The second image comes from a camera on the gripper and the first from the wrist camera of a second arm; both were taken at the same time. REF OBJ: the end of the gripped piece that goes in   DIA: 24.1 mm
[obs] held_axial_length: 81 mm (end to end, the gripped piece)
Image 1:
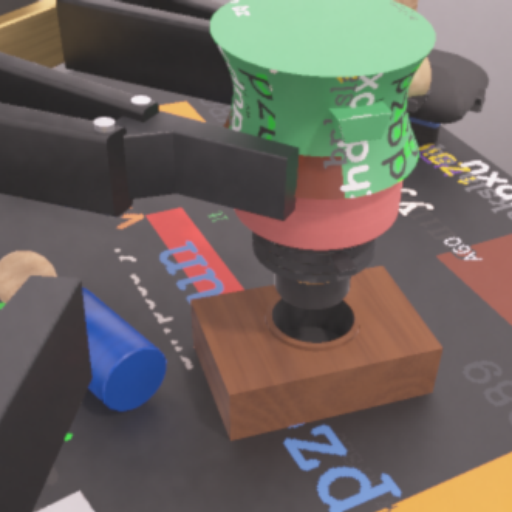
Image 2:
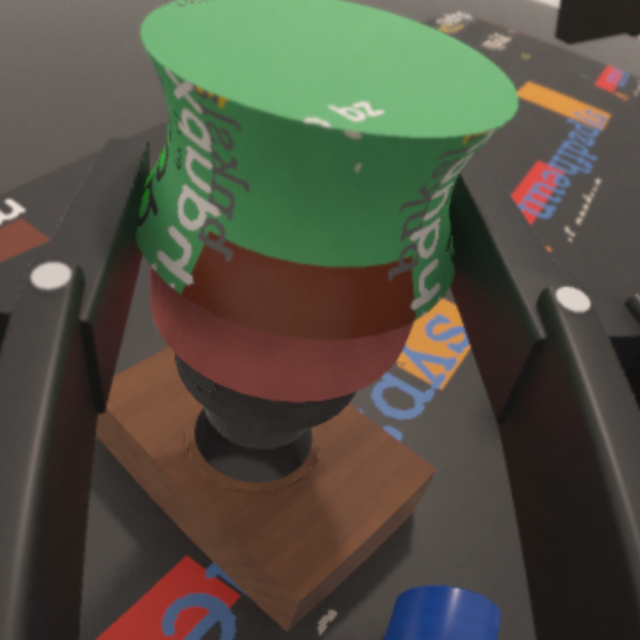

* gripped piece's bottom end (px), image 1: (312,286)
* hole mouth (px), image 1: (313,315)
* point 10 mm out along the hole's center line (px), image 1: (315,291)
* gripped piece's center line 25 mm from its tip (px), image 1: (315,220)
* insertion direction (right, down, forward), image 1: [-0.07, 0.72, 0.69]
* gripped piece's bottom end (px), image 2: (258,405)
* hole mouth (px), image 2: (253,433)
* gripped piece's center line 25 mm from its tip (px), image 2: (275,325)
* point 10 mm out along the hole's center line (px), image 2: (257,407)
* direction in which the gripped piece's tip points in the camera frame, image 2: [-0.15, 0.82, 0.56]
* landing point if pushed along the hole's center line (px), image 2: (253,437)
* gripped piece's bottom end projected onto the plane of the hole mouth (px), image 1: (310,314)

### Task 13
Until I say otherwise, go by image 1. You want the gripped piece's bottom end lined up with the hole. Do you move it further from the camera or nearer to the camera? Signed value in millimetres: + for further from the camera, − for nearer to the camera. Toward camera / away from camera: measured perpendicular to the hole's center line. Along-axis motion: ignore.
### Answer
-0.4

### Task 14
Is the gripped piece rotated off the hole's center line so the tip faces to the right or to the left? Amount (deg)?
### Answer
1° right

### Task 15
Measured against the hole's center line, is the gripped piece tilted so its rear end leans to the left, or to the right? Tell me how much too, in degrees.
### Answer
1° left

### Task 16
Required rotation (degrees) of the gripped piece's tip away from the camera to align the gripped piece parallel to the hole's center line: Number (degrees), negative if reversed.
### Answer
-2

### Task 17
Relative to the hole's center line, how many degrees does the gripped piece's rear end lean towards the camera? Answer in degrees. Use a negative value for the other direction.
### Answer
2
